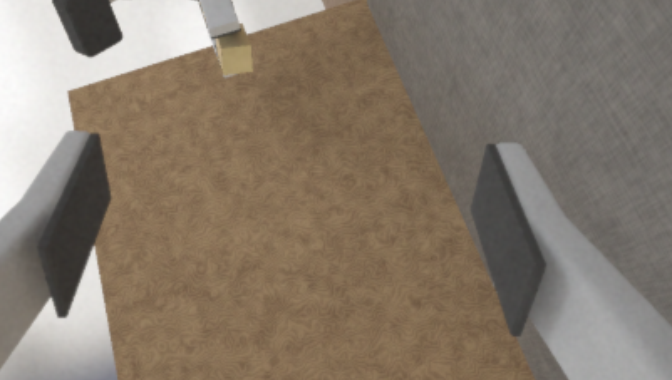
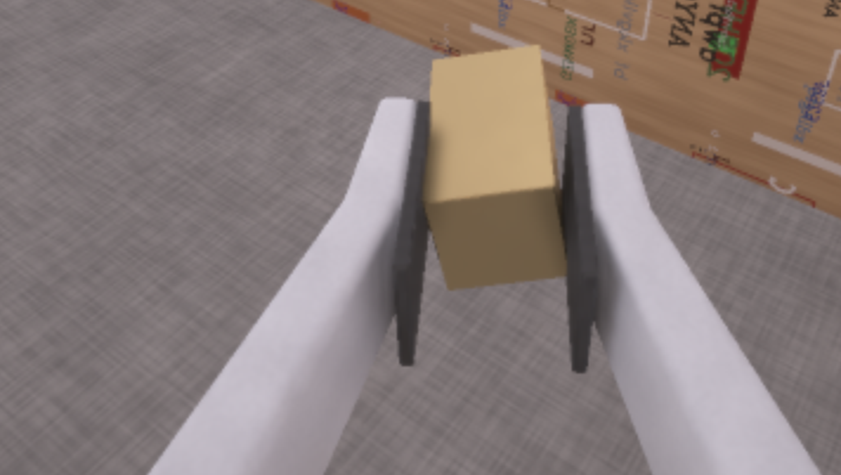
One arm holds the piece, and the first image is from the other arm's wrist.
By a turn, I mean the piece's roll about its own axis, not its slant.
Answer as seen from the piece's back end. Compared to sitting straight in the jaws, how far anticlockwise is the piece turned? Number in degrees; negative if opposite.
10

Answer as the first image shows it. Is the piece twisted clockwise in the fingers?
Yes

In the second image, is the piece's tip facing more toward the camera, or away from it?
Away

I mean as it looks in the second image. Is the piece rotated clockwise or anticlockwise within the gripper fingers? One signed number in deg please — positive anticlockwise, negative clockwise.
10
